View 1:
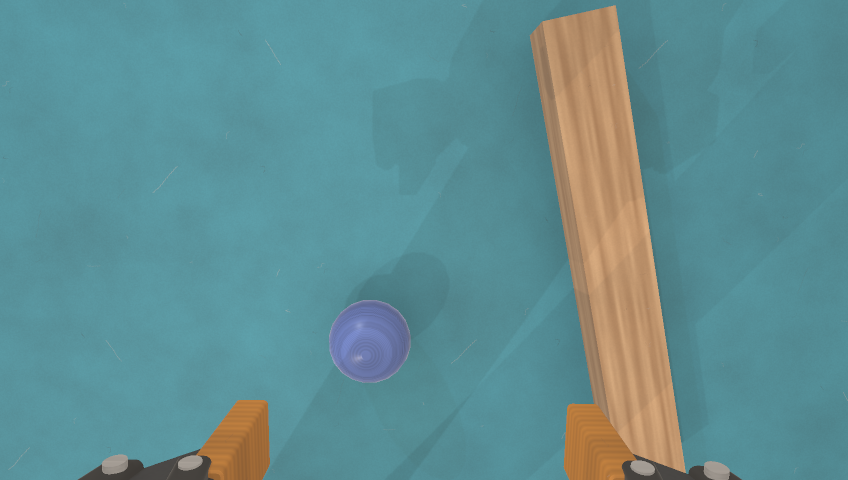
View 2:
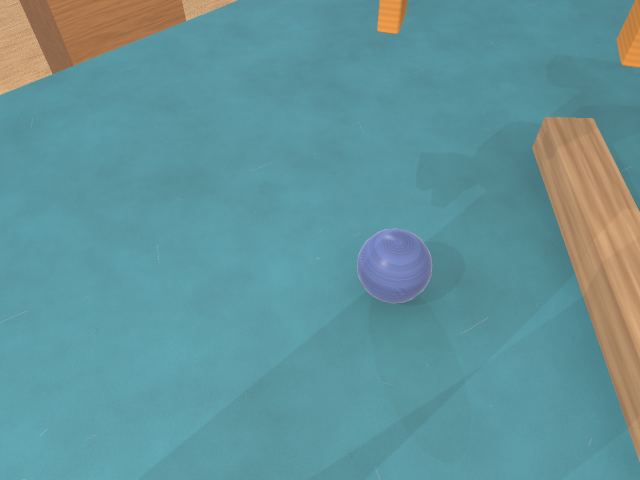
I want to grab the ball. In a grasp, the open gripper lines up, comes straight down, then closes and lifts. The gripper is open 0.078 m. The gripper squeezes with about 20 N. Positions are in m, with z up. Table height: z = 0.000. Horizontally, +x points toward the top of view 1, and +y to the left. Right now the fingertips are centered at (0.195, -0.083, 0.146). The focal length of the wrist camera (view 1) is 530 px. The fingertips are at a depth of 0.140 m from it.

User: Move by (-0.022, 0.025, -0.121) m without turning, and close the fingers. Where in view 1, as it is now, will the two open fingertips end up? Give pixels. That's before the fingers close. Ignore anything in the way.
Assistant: (289, 350) and (447, 352)

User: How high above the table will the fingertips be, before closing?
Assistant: 0.024 m

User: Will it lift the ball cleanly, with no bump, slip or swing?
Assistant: Yes.

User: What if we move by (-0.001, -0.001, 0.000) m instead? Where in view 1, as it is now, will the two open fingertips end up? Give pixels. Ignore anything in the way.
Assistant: (273, 436) and (568, 439)

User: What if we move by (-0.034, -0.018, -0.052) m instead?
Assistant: (361, 446) and (571, 449)
